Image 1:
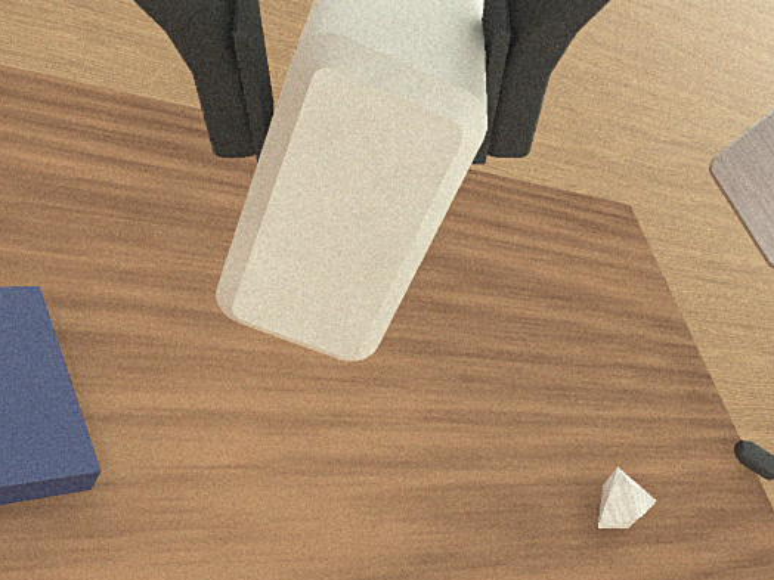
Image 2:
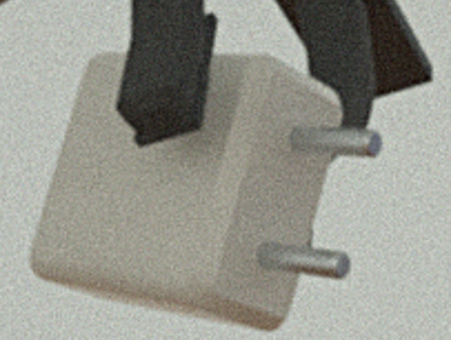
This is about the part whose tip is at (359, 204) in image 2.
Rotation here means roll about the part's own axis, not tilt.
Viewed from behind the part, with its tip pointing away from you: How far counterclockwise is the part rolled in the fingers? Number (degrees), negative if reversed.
-22
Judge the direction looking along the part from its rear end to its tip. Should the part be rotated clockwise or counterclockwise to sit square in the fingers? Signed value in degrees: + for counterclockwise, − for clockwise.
22
